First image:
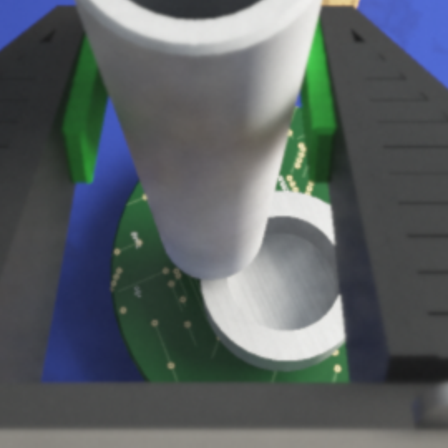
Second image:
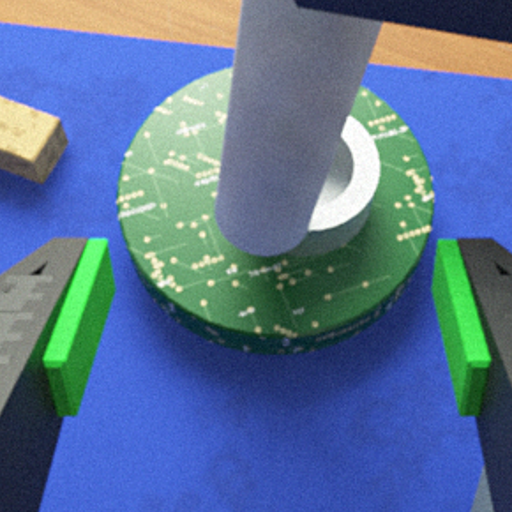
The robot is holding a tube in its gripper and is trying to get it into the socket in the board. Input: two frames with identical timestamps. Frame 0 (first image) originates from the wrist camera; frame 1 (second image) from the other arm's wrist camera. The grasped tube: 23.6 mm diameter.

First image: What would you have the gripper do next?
Tilt the tube's upper end 7 degrees away from the camera, pivoting on its tip. Shift the tube 17 mm right and 8 mm toward the camera. Then slide it straight in.
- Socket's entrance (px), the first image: (284, 271)
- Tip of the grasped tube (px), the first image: (212, 227)
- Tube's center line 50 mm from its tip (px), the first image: (209, 169)
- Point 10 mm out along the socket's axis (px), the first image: (287, 258)
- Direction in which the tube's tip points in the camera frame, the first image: [-0.01, 0.40, 0.91]
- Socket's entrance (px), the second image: (303, 163)
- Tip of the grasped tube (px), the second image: (262, 212)
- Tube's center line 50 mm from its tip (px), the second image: (294, 82)
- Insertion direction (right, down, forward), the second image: [-0.04, 0.41, 0.91]
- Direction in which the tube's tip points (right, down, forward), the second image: [-0.16, 0.41, 0.90]
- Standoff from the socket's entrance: 3 mm
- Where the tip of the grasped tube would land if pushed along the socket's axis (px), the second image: (262, 218)
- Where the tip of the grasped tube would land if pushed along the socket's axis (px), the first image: (212, 231)
